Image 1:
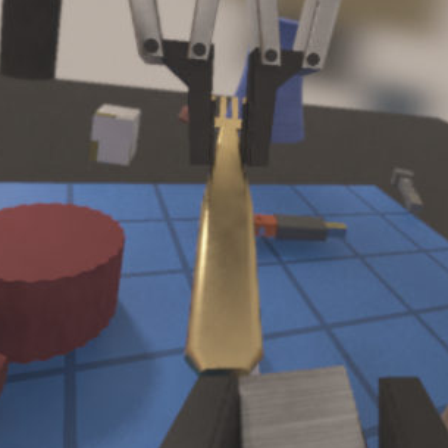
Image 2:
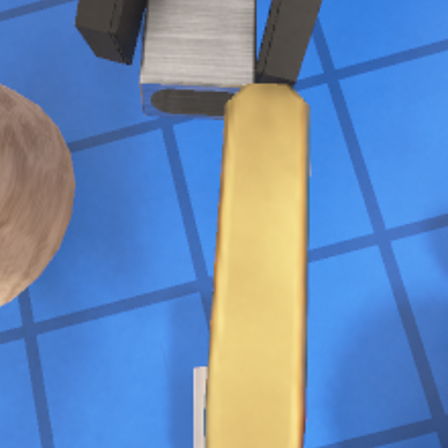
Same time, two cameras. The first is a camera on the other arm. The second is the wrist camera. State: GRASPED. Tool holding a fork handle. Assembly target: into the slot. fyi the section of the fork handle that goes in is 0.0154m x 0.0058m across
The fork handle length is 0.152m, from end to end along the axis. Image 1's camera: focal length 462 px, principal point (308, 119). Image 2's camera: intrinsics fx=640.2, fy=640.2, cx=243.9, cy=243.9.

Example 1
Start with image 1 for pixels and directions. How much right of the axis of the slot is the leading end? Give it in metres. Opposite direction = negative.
-0.0122
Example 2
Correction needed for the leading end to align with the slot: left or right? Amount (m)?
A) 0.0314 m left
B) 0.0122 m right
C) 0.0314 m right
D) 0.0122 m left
B
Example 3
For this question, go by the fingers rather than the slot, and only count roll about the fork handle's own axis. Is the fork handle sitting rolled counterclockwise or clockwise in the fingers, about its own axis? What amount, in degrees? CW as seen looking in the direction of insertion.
0 degrees
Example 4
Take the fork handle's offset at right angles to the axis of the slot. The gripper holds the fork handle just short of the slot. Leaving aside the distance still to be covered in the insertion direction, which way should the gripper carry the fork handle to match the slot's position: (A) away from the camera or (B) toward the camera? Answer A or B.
A
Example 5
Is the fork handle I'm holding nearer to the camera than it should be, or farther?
It's nearer than it should be.
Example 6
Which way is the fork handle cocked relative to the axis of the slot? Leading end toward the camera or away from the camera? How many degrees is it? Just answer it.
1 degree toward
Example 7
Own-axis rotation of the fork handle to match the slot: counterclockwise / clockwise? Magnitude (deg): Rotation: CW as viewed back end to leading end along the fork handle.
4 degrees clockwise
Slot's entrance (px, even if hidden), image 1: (290, 390)
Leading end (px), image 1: (224, 374)
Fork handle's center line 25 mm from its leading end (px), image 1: (225, 281)
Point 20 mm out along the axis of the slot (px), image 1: (277, 312)
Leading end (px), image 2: (268, 89)
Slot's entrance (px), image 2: (197, 103)
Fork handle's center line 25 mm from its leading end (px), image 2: (263, 215)
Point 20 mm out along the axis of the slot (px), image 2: (193, 198)
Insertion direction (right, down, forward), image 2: [0.02, -0.93, 0.37]
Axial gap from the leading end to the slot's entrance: 0.0003 m
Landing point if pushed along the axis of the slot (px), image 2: (268, 87)
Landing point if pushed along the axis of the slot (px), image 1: (224, 376)
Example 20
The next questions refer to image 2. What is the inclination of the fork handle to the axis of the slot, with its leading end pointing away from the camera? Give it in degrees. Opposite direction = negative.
-1
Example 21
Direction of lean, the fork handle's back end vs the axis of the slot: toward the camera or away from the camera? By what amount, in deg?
1 degree away
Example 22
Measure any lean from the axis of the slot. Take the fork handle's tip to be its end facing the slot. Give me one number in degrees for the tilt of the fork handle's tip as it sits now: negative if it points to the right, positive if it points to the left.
-2°
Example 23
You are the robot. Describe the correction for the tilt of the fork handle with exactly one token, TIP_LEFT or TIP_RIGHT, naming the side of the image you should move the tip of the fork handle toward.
TIP_LEFT
